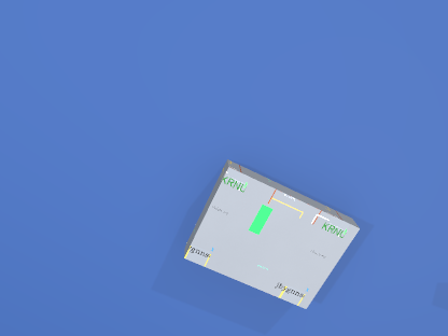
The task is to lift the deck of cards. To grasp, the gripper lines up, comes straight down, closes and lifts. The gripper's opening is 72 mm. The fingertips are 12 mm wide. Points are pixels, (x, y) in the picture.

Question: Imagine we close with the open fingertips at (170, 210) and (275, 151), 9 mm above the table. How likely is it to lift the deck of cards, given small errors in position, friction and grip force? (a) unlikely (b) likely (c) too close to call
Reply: a
